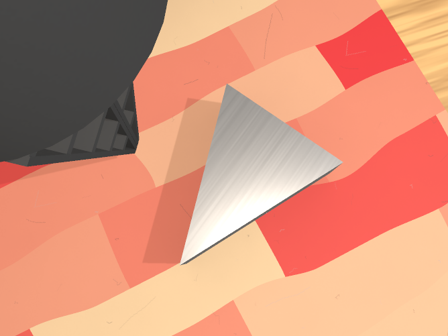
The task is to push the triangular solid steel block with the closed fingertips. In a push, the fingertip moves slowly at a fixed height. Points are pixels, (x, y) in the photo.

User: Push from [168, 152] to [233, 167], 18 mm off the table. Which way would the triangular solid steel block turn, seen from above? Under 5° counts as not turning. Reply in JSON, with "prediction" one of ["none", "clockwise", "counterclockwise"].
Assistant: {"prediction": "none"}
